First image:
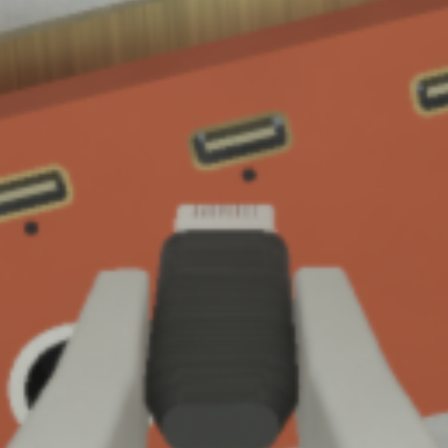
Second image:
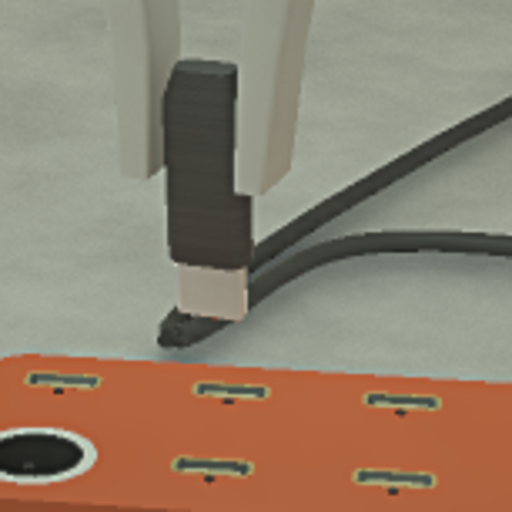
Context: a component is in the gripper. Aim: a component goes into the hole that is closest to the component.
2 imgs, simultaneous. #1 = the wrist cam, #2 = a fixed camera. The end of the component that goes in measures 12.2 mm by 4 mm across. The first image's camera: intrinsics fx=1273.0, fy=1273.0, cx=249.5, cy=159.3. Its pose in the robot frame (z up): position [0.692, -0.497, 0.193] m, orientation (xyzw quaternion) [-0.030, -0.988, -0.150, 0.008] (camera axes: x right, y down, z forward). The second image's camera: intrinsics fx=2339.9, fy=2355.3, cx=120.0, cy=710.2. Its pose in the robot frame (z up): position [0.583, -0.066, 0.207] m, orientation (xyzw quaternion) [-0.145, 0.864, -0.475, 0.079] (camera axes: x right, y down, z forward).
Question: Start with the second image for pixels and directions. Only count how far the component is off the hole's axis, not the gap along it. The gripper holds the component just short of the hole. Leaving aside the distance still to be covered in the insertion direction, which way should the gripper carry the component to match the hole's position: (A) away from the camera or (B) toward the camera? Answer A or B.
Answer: A
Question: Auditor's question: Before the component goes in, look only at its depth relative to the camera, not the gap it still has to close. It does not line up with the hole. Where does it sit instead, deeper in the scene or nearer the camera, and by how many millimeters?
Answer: Nearer the camera, 4.2 mm
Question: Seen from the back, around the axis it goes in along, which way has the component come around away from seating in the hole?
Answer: Clockwise
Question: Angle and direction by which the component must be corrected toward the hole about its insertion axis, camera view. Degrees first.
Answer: 14° counterclockwise
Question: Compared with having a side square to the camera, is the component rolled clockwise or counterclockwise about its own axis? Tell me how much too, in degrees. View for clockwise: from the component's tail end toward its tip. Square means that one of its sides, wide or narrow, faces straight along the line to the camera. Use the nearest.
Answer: clockwise, 21°
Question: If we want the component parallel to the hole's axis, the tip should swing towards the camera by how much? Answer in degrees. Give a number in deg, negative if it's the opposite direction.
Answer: 5
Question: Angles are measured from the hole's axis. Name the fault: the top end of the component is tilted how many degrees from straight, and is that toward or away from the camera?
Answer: 5 degrees toward the camera
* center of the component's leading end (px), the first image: (225, 218)
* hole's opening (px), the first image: (240, 140)
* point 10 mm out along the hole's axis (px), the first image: (241, 162)
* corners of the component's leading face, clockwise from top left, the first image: (176, 204), (274, 203), (273, 232), (177, 232)
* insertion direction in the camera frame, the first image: [-0.02, -0.30, 0.95]
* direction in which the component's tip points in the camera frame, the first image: [-0.01, -0.39, 0.92]
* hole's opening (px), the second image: (231, 390)
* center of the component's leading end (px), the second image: (212, 312)
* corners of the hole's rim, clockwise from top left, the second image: (198, 383), (266, 387), (264, 398), (195, 393)
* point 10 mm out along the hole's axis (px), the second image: (232, 340)
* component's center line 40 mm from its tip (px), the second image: (206, 98)
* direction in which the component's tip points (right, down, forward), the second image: [0.05, 0.80, 0.60]
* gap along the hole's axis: 17.1 mm
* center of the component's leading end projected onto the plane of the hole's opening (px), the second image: (210, 400)
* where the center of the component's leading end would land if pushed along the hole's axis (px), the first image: (224, 176)
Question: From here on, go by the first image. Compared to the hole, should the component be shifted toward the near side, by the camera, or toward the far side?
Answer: Toward the near side, 5.1 mm.
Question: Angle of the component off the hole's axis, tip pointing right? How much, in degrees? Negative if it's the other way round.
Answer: 1
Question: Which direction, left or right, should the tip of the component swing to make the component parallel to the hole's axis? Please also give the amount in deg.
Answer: left, 1°
